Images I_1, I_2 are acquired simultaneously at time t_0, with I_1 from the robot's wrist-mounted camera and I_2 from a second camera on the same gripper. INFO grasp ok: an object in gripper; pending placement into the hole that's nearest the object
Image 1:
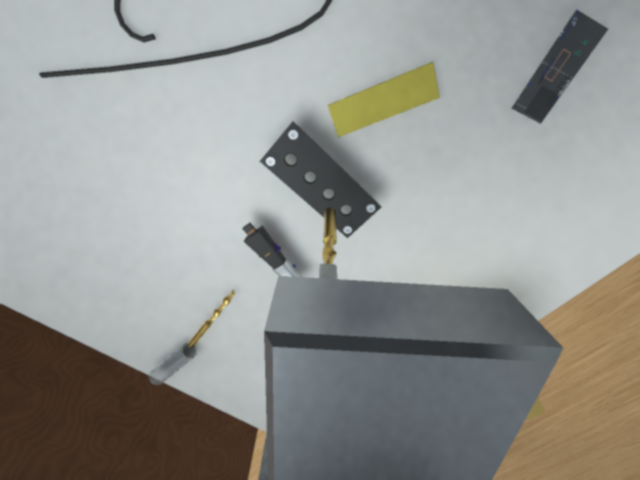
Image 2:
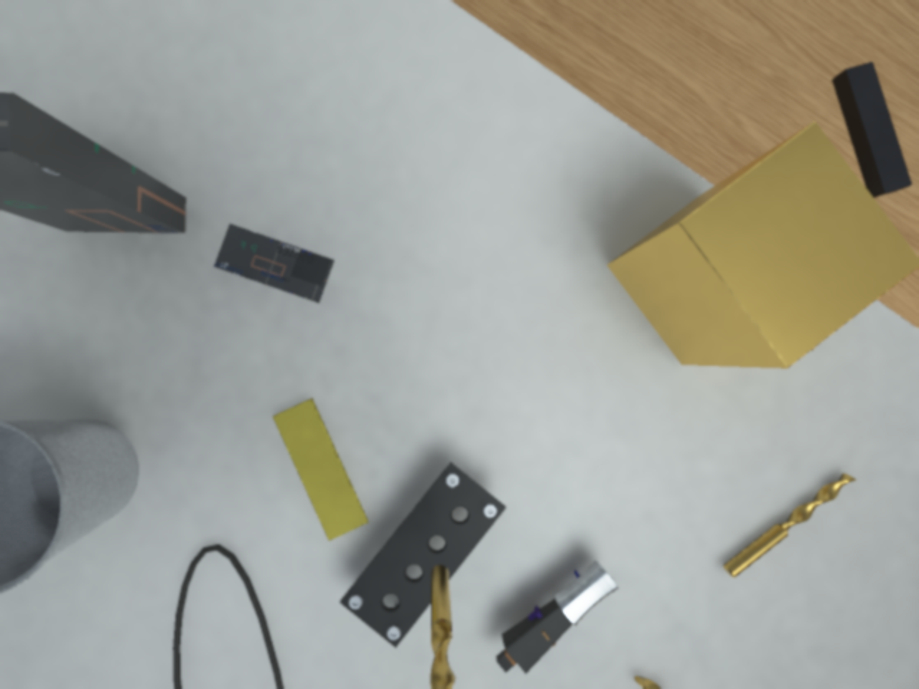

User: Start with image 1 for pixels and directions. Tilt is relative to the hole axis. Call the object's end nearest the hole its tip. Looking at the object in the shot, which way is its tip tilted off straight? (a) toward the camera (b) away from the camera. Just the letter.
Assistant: a

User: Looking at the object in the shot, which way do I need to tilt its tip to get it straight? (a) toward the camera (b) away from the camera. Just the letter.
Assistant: b

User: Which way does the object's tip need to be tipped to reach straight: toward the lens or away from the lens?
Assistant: Away from the lens, by 2°.

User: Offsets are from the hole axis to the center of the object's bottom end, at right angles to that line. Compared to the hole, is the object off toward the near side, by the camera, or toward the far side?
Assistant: Toward the far side, 2 mm.

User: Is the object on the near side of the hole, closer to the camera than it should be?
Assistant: No

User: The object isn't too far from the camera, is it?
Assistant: Yes, it is.
